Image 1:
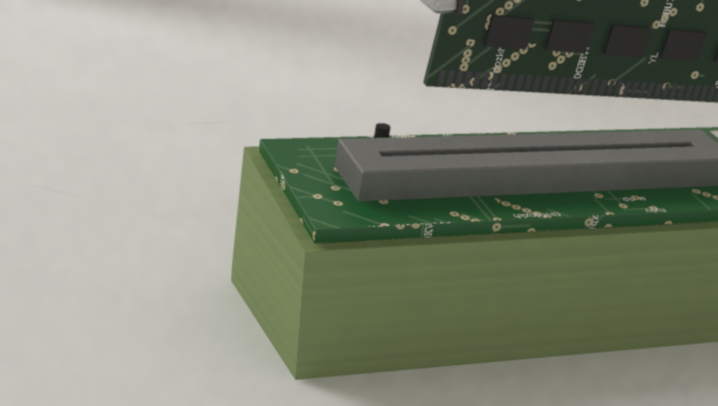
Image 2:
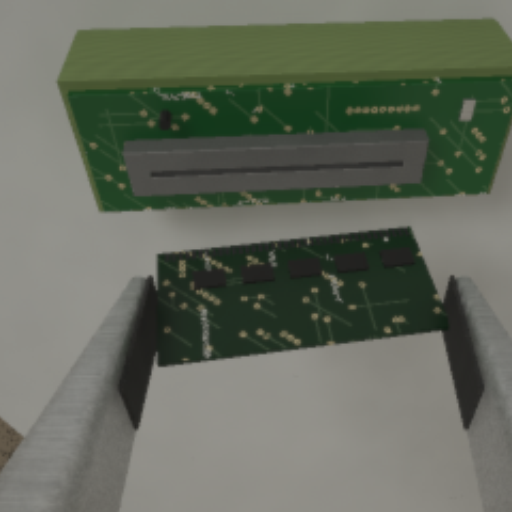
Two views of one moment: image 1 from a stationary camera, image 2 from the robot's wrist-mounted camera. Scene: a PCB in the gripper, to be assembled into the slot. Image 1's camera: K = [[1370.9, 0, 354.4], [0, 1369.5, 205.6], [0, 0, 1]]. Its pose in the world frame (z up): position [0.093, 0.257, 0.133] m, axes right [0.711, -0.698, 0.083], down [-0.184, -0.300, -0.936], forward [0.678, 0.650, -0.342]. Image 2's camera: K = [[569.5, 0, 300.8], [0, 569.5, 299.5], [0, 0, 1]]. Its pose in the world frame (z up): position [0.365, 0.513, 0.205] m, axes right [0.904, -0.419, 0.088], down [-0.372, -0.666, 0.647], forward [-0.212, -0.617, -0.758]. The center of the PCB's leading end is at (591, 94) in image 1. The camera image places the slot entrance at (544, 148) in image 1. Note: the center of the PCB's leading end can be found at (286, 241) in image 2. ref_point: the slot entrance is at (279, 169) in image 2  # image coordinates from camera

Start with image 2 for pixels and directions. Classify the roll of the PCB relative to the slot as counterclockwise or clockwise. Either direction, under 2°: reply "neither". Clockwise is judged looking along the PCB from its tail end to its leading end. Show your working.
Across its leading end, its midline runs from (163, 254) to (404, 228)
Matched to the slot, that would run from (163, 253) to (404, 229)
So it's rolled about 0°
Answer: neither
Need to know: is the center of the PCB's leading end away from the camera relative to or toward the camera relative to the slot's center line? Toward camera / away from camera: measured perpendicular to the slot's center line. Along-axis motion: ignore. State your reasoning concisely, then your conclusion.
Image 2: leading end at (286, 241), slot at (279, 169)
Image 1: leading end at (591, 94), slot at (544, 148)
Let g be the gap along the axis, d the offset away from image 2's camera, and s the offset to the right in image 2
s ≈ 0.0 mm
In image 2 it looks 21.7 mm out along the axis: 0.58 g + 0.81 d = 21.7
In image 1 it looks 13.3 mm out along the axis: 0.92 g - 0.33 d + 0.23 s = 13.3
Solving: g = 19.1 mm, d = 13.1 mm
Answer: Away
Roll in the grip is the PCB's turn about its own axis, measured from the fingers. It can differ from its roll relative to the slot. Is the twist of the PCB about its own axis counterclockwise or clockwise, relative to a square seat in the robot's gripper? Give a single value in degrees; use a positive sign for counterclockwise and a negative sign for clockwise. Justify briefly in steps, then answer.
Across its leading end, its midline runs from (163, 254) to (404, 228)
Square in the fingers, that would run from (163, 255) to (404, 227)
So it's rolled about 0°
Answer: 0
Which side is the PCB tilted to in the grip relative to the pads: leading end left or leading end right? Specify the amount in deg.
Left, 9°
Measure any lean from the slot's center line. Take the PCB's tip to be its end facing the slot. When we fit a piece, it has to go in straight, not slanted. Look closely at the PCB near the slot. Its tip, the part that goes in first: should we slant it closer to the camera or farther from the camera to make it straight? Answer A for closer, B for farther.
B
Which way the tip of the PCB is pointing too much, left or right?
It points too much to the left.
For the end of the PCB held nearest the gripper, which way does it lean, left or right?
right
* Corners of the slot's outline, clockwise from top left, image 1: (385, 151), (686, 142), (691, 146), (388, 155)
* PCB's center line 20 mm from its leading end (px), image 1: (619, 7)
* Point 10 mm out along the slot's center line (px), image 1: (552, 108)
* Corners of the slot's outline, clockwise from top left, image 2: (155, 172), (399, 161), (398, 167), (156, 177)
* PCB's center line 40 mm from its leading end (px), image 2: (308, 345)
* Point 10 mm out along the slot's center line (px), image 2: (281, 189)
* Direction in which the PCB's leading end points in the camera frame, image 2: [-0.16, -0.76, 0.63]
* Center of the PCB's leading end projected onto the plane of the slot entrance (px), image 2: (282, 202)
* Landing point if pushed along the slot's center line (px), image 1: (573, 174)
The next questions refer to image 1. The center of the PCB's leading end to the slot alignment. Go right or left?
Left
